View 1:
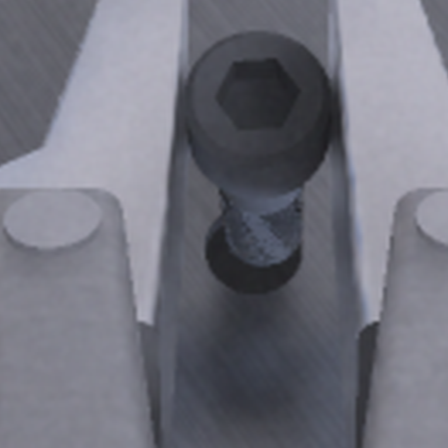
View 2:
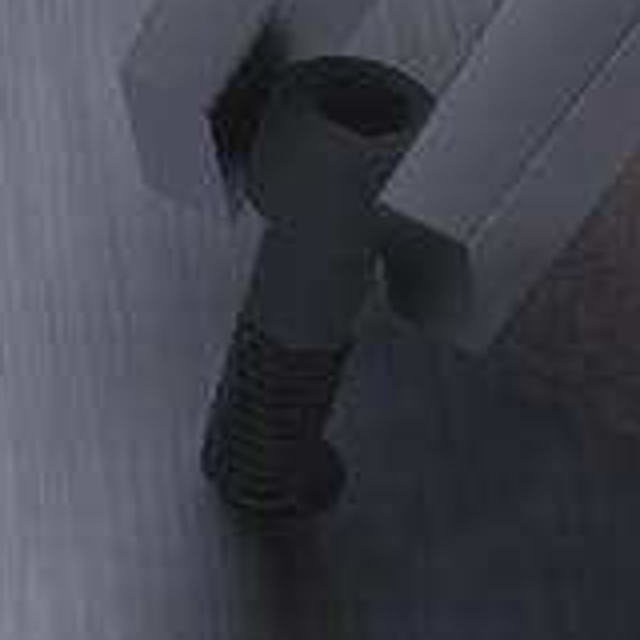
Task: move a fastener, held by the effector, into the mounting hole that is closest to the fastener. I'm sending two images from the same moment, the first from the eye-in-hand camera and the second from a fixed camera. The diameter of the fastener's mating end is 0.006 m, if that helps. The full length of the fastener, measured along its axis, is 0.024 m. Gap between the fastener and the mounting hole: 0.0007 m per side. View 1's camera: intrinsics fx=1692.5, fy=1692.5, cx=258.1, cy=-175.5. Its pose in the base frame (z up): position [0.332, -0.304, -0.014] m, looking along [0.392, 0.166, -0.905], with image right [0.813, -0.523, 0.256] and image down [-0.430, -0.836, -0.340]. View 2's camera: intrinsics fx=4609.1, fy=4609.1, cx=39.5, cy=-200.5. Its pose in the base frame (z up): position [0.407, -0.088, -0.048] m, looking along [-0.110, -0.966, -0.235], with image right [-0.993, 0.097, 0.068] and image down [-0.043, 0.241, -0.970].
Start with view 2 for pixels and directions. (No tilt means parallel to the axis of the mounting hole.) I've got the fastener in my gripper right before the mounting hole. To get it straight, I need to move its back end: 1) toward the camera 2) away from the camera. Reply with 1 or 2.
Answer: 1

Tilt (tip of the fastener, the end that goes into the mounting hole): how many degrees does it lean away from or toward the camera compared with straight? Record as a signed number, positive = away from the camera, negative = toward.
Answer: -5°

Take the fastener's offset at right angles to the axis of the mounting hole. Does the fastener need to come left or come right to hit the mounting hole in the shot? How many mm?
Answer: Right, 1.1 mm

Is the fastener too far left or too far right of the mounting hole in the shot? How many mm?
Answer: Left, 1.1 mm

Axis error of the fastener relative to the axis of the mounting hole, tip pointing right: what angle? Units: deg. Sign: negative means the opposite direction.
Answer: -5

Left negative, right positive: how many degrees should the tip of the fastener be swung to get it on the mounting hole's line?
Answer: 5°

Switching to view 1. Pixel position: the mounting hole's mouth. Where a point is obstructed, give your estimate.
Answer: (253, 247)

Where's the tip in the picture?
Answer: (263, 228)

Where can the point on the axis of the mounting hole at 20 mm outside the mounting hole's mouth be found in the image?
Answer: (261, 107)

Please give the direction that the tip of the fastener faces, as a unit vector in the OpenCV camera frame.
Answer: [0.02, 0.55, 0.84]

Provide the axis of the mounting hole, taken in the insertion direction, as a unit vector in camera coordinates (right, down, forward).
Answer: [-0.03, 0.64, 0.76]

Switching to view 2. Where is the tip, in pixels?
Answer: (252, 470)

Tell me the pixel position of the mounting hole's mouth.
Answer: (275, 468)

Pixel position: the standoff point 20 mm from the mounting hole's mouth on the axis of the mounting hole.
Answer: (329, 181)

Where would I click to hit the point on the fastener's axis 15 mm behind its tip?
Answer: (320, 245)

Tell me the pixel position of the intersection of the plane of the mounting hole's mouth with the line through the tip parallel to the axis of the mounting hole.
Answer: (251, 477)

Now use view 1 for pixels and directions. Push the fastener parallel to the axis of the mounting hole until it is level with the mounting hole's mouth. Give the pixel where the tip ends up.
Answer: (263, 231)
